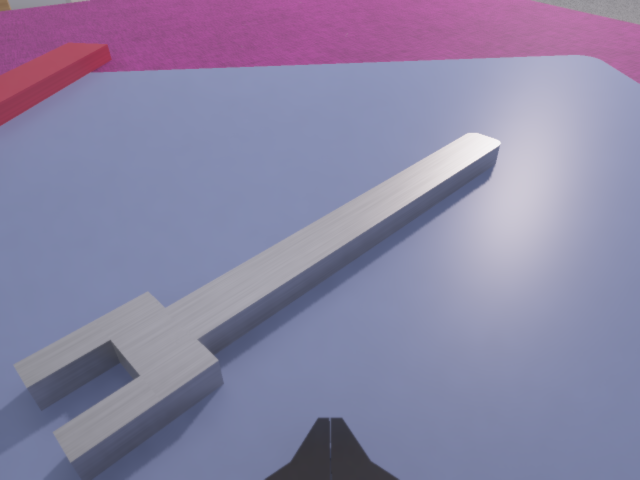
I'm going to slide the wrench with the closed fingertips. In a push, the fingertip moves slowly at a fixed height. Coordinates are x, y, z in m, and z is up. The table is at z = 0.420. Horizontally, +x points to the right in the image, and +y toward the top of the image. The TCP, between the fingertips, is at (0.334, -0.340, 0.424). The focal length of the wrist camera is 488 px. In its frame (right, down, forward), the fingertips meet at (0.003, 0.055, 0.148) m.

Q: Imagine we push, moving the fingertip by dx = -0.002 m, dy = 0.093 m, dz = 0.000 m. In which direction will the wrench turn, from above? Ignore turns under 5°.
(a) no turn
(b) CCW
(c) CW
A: a
